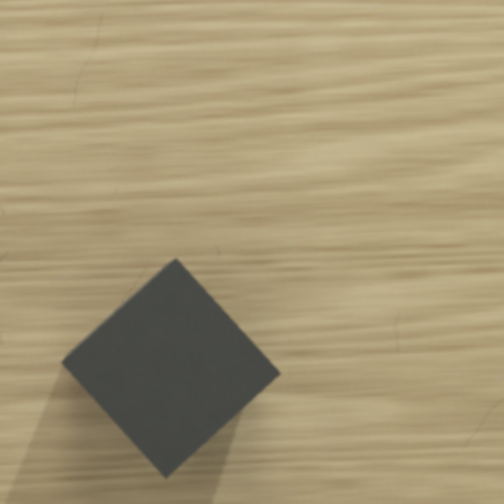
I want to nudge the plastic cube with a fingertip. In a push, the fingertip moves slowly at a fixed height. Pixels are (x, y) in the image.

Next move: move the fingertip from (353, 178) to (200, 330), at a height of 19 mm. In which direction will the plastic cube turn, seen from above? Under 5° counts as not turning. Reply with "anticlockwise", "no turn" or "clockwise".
no turn
